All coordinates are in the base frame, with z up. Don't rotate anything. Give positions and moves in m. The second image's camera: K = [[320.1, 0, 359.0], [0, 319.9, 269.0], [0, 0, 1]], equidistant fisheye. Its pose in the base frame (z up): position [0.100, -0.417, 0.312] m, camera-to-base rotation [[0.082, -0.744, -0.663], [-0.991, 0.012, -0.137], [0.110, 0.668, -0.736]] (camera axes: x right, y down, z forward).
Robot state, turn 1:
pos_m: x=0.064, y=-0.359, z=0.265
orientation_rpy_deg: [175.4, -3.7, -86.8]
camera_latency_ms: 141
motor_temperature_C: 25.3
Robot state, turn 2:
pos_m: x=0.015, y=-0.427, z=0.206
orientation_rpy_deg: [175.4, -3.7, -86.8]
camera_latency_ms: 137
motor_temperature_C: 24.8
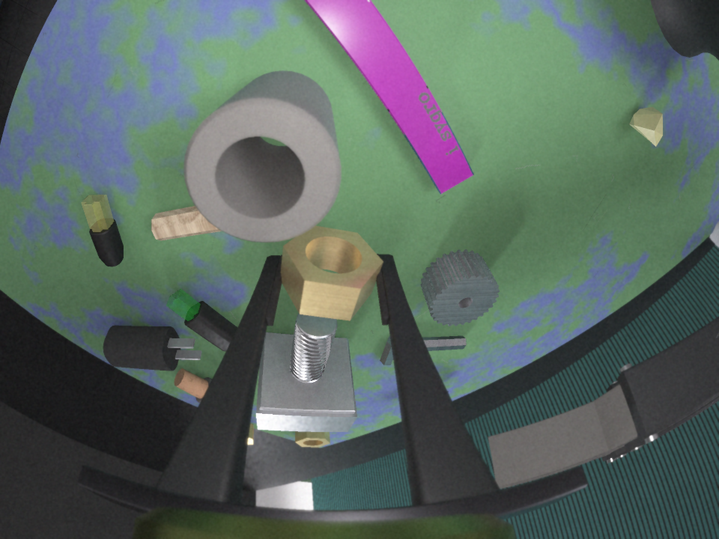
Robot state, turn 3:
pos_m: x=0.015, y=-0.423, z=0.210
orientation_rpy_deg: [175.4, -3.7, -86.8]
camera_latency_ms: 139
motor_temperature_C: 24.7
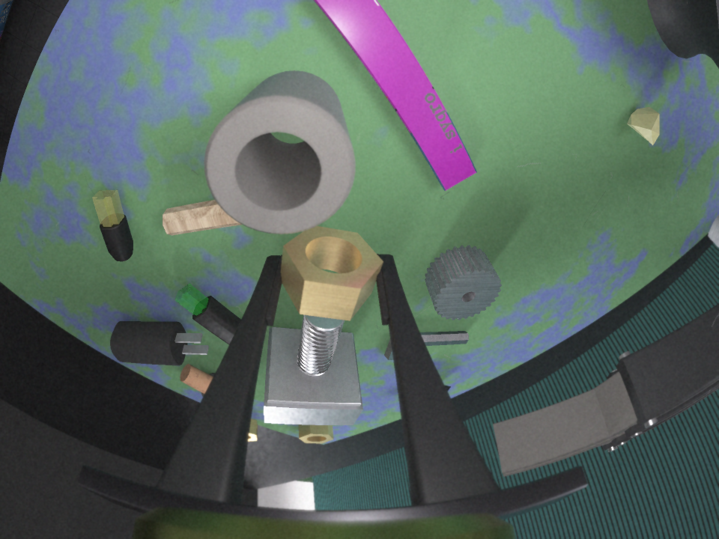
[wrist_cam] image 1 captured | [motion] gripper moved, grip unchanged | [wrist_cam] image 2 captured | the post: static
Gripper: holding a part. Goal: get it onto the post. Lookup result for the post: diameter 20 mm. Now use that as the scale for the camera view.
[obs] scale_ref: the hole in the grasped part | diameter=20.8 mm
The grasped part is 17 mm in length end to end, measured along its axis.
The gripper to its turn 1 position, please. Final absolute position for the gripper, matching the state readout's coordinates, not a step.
x=0.064, y=-0.359, z=0.265

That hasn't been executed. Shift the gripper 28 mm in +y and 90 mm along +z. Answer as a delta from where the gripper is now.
x=0.000, y=0.028, z=0.090
